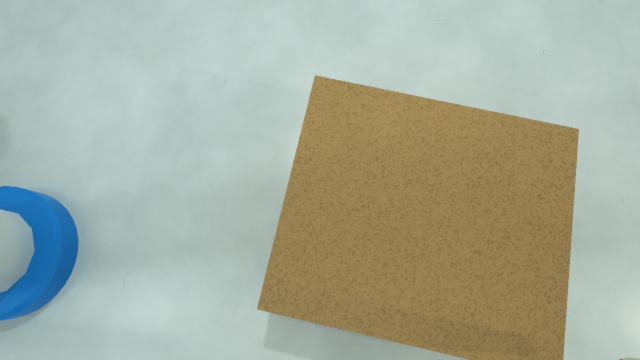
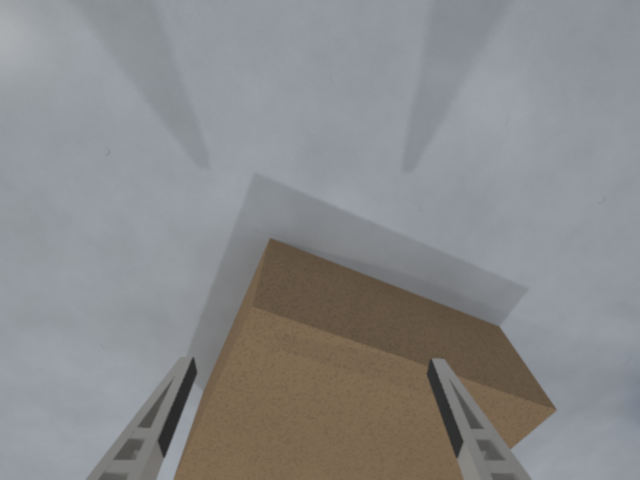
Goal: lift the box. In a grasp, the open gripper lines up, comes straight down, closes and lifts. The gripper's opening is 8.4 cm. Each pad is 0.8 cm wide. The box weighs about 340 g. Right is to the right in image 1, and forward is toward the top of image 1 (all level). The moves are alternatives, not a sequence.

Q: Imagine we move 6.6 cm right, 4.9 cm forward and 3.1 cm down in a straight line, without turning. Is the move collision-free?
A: No

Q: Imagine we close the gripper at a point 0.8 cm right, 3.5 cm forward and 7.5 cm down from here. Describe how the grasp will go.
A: A finger hits the box on the way in.

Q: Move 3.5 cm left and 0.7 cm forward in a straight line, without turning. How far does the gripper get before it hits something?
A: All the way
